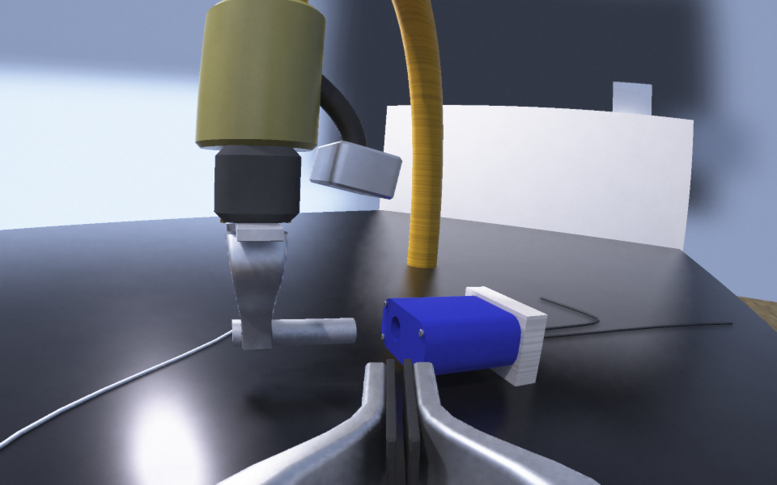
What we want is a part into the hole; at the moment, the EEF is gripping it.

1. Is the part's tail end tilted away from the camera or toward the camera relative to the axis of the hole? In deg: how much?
0°

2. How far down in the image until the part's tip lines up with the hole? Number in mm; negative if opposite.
0

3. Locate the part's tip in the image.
x=352, y=330

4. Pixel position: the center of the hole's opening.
x=395, y=328

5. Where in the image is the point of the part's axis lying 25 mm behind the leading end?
x=312, y=331

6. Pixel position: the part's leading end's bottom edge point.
x=353, y=343

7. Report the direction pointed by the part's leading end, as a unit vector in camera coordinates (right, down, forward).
[0.93, 0.02, 0.36]

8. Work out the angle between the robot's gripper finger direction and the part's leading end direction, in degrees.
88

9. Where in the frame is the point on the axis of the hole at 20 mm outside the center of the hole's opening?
x=365, y=330

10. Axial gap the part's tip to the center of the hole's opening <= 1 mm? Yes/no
no

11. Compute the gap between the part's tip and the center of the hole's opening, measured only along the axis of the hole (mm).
28

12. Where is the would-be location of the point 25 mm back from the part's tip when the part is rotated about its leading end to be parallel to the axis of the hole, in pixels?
x=312, y=331

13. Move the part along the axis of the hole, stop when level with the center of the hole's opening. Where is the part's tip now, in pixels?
x=395, y=328

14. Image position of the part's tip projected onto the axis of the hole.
x=352, y=330

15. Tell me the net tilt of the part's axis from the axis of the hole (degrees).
0
